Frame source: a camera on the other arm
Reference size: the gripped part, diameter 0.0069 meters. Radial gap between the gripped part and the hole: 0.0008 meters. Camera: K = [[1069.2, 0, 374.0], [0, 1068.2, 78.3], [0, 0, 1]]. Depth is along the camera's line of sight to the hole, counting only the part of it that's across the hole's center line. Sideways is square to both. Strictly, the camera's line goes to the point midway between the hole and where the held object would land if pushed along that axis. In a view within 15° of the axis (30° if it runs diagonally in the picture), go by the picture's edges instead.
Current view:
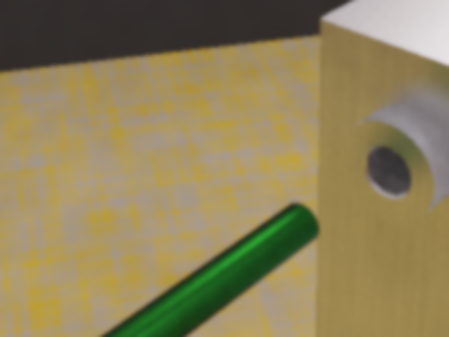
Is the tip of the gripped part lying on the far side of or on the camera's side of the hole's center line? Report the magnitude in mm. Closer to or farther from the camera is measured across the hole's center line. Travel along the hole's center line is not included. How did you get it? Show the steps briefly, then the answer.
Tip at (302, 222), hole at (386, 172)
Gap along the axis ≈ 11.0 mm
Pushed straight in, it lands at (344, 190)
Its miss has a component of 44.7 px away from the camera
Scale that way ≈ 4.28 px/mm
Offset = 44.7 / 4.28 = 10.4 mm
=> far side, 10.4 mm

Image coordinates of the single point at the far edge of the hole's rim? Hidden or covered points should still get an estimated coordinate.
(372, 183)

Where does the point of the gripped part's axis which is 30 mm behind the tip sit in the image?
(162, 323)

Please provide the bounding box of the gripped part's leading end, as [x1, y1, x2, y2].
[285, 202, 319, 241]

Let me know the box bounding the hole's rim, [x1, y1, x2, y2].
[365, 147, 409, 196]

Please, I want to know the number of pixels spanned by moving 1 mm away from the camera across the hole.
4.5

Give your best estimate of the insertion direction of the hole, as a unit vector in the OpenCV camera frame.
[0.58, -0.37, 0.73]

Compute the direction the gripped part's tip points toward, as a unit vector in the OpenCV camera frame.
[0.58, -0.36, 0.73]

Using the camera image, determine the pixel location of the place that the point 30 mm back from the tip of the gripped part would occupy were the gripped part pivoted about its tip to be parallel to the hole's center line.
(162, 325)
